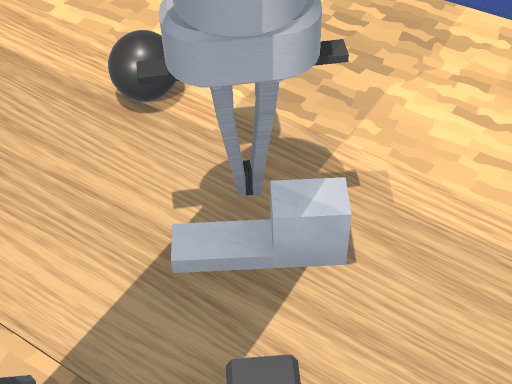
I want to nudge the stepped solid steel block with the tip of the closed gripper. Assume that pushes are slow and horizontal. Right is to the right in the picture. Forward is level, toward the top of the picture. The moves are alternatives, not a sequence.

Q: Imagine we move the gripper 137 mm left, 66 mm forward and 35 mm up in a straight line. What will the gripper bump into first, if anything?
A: Nothing

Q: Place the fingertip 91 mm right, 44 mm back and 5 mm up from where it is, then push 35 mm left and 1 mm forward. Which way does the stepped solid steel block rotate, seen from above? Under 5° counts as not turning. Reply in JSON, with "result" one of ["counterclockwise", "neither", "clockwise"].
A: {"result": "neither"}

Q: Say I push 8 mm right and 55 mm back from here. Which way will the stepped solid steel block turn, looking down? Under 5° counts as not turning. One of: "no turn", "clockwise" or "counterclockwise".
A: counterclockwise

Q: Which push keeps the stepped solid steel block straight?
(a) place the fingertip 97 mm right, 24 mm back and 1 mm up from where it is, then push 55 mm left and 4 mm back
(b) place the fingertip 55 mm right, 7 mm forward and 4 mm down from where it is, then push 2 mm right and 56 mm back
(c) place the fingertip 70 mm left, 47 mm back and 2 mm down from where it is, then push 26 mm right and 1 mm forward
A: (c)

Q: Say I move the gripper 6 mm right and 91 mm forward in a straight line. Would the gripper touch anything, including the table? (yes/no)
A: no

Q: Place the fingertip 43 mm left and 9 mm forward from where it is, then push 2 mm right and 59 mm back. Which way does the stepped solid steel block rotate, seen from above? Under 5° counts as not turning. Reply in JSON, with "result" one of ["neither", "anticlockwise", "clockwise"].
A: {"result": "anticlockwise"}

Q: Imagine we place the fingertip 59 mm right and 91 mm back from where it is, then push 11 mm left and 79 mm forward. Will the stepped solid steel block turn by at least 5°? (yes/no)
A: yes

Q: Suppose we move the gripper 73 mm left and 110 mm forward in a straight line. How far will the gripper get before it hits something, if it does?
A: About 98 mm
